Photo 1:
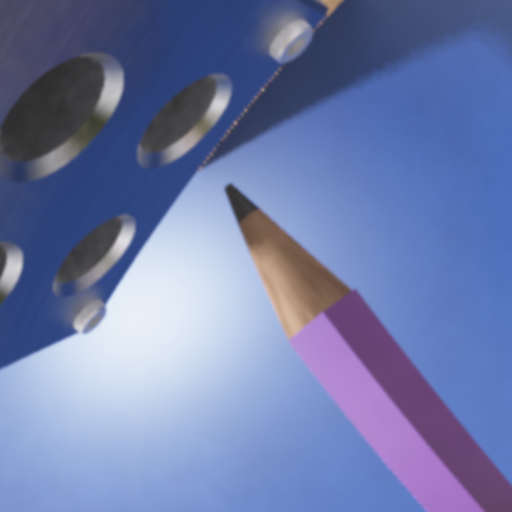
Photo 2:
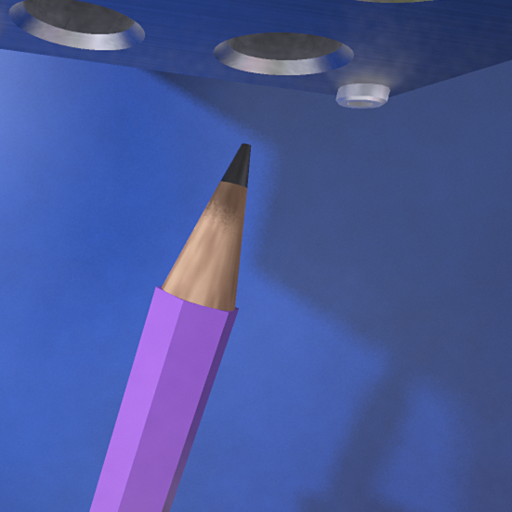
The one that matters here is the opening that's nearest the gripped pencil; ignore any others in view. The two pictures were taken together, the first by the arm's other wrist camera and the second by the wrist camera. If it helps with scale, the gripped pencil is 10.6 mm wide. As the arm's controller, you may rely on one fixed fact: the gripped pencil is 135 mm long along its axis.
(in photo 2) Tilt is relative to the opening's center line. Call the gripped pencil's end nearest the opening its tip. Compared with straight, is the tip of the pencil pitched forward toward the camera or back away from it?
The tip is pitched back away from the camera.
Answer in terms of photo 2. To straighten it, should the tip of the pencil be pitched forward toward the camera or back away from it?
The tip should be pitched forward toward the camera.
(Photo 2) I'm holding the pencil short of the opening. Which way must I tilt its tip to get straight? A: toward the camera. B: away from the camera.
A
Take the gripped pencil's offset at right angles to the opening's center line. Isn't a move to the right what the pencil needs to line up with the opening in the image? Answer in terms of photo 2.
Yes
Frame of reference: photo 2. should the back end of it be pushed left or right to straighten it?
right
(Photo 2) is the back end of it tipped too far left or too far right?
left
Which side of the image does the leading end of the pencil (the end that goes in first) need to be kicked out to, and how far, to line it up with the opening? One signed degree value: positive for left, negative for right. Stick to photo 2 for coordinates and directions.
7°
